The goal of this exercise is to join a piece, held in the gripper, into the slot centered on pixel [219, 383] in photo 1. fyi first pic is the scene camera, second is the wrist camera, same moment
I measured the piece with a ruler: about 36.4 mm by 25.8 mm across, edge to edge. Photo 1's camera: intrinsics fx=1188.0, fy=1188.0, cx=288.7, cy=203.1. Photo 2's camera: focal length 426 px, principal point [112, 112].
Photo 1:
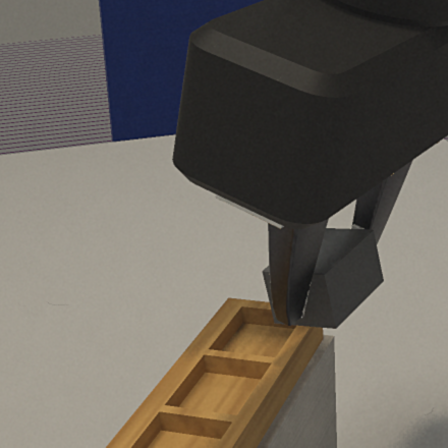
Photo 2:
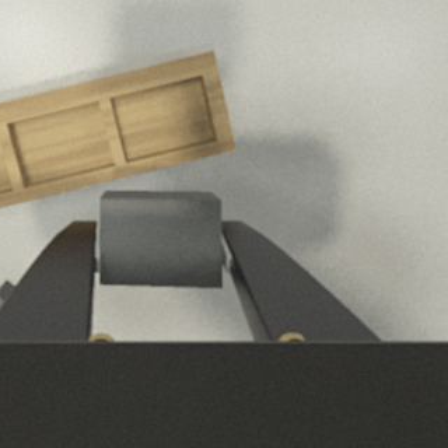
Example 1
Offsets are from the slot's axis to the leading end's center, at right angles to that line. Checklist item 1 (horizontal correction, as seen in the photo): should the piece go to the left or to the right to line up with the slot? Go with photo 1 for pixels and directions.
Left

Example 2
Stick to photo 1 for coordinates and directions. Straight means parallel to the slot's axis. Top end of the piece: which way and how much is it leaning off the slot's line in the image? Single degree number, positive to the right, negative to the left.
-10.0°

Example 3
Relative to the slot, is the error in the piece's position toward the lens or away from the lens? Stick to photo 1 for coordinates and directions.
Away from the lens

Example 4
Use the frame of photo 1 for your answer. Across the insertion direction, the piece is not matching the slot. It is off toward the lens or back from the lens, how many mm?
Back from the lens, 15.7 mm.

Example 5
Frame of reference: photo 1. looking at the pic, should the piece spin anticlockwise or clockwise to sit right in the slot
anticlockwise

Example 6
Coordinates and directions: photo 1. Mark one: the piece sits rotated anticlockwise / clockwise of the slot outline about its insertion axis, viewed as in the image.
clockwise
